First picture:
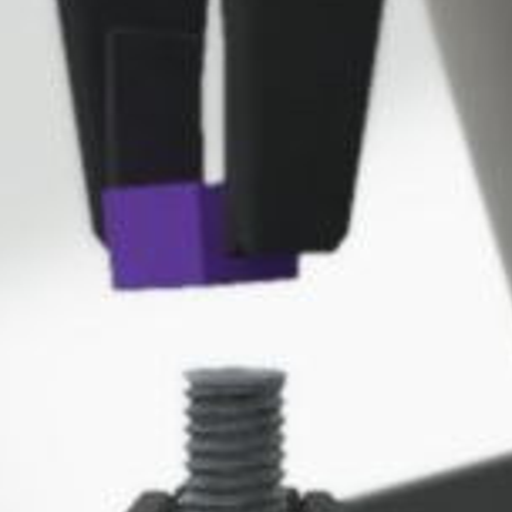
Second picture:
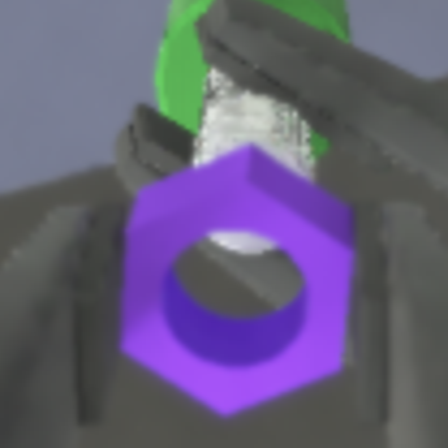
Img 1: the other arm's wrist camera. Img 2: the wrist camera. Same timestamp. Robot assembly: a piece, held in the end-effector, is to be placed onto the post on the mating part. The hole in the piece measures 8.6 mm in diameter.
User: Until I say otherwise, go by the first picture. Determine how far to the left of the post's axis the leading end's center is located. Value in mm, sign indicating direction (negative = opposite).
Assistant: +1.8
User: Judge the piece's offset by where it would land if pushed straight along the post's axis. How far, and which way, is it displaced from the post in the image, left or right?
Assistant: 1.8 mm left
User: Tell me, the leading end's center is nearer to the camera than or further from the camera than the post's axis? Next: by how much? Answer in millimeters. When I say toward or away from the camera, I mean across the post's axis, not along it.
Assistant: nearer, 0.5 mm
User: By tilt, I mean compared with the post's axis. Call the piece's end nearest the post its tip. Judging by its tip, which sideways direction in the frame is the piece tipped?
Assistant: Right
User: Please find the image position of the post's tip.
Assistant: [234, 370]
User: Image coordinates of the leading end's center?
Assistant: [208, 285]
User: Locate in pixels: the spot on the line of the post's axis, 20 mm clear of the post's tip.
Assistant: [233, 77]
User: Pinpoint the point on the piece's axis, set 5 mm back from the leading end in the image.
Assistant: [203, 212]
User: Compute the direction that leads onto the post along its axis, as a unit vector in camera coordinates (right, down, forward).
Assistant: [0.00, 0.98, 0.18]
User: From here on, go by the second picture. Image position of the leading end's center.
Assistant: [241, 254]
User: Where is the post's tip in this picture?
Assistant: [251, 196]
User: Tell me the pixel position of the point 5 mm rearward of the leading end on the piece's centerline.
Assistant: [236, 288]
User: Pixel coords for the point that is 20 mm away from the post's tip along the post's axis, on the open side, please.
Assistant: [246, 314]
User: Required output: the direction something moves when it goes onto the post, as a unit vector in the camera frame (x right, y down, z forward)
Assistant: [-0.01, -0.31, 0.95]
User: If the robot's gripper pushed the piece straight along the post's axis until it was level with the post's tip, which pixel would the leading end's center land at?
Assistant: [243, 222]
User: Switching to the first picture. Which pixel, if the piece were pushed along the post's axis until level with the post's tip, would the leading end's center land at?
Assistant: [209, 370]
